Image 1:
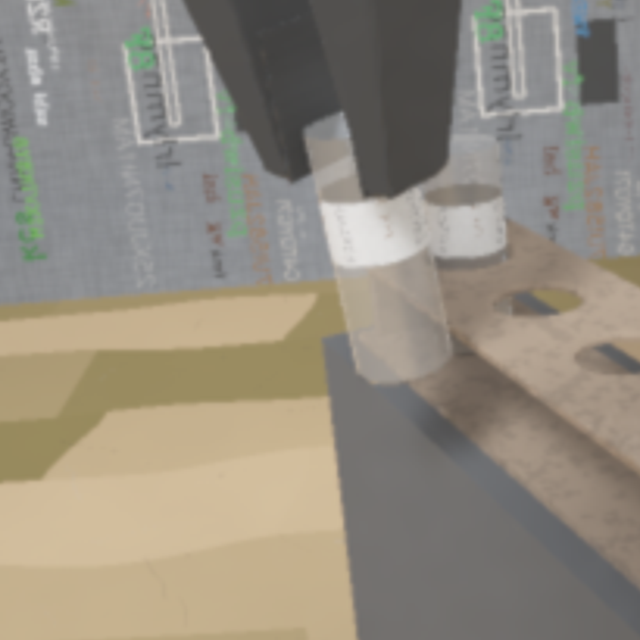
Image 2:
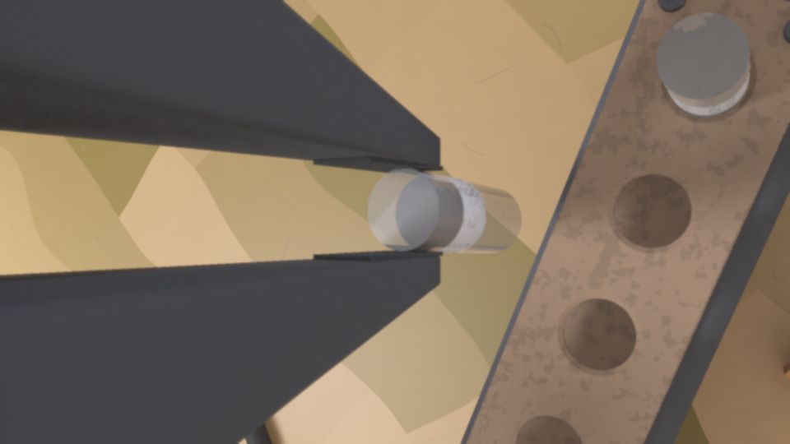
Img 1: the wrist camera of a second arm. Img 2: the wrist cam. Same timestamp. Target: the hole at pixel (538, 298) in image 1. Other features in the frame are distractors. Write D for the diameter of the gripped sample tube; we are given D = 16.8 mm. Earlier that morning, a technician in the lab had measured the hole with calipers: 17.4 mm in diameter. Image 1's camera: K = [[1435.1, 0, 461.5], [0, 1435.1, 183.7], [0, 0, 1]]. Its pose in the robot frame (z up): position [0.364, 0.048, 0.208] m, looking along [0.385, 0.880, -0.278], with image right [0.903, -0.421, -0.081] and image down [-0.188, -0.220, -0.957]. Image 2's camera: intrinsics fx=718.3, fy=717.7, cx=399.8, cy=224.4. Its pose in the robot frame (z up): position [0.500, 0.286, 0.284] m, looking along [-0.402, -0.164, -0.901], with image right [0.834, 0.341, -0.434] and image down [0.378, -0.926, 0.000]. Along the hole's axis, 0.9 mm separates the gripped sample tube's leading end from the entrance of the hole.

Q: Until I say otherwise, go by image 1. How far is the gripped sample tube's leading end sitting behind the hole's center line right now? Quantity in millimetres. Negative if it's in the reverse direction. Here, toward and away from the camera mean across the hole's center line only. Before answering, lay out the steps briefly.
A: Tip at (405, 364), hole at (538, 298)
Gap along the axis ≈ 0.9 mm
Pushed straight in, it lands at (406, 369)
Its miss has a component of 59.8 px toward the viewer
Scale that way ≈ 2.05 px/mm
Offset = 59.8 / 2.05 = 29.2 mm
Final answer: -29.2

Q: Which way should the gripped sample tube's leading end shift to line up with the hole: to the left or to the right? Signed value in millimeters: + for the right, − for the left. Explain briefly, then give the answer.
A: Tip at (405, 364), hole at (538, 298)
Gap along the axis ≈ 0.9 mm
Pushed straight in, it lands at (406, 369)
Its miss has a component of 137.2 px to the left
Scale that way ≈ 5.43 px/mm
Offset = 137.2 / 5.43 = 25.3 mm
Final answer: 25.3

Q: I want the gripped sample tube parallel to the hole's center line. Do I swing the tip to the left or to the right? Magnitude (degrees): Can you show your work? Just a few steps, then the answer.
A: Tip at (405, 364)
20 mm back along its center line: (383, 259)
If it were straight, that would be at (394, 256)
The difference has a component of 11.5 px to the left
At about 5.88 px/mm, that's 11.5 / 5.88 = 2.0 mm
Its rear end leans asin(2.0 / 20) = 6° that way, so its tip points to the right
Final answer: 6° left

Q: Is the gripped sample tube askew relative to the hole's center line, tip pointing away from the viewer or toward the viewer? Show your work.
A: If it were straight, the gripped sample tube would be seen about 67° from end-on
It's seen about 65° from end-on
Its rear end leans 67 - 65 = 2° toward the viewer, so its tip points away from the viewer
Final answer: away

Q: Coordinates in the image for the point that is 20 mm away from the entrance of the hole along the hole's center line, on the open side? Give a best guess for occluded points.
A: (531, 200)

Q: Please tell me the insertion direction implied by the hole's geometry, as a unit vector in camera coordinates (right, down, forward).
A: [0.08, 0.96, 0.28]

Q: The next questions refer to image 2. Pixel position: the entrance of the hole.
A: (651, 211)

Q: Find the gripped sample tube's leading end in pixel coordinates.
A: (492, 220)

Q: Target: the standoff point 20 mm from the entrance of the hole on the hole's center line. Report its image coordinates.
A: (639, 209)

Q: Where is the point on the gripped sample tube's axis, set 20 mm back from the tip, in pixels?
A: (456, 216)

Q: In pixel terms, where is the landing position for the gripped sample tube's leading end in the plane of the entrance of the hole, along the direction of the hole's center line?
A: (493, 220)

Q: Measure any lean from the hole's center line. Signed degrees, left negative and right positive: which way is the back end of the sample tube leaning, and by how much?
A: -5°

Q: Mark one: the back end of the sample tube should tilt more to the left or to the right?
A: right
